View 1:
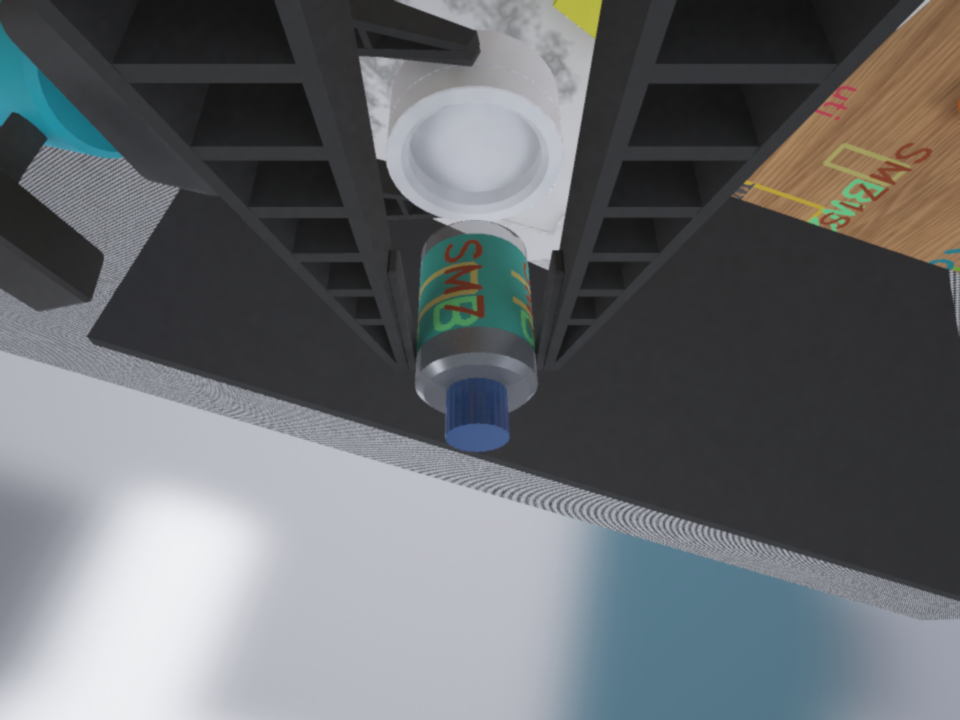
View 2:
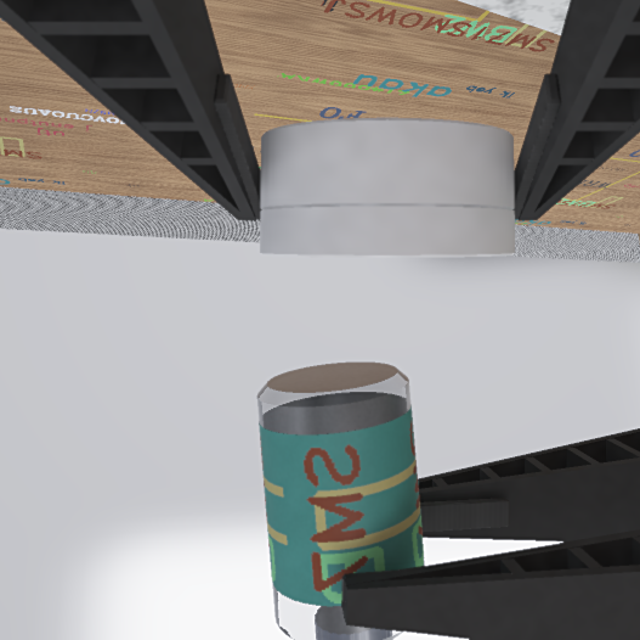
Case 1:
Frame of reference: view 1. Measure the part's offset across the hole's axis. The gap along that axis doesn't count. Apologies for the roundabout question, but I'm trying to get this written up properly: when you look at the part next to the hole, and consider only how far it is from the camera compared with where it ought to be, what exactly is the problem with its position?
It's too far from the camera

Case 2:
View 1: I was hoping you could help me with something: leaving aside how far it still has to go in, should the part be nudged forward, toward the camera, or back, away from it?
forward

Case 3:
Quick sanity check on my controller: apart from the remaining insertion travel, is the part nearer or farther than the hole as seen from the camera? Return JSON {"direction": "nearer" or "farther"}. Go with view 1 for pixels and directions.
{"direction": "farther"}

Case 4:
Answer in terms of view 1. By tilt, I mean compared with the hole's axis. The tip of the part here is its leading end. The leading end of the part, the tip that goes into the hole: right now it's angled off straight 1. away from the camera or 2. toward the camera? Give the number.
1

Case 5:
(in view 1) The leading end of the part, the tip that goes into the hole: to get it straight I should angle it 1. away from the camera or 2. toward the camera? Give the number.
2

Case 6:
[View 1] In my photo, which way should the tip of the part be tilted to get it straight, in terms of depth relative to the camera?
Toward the camera
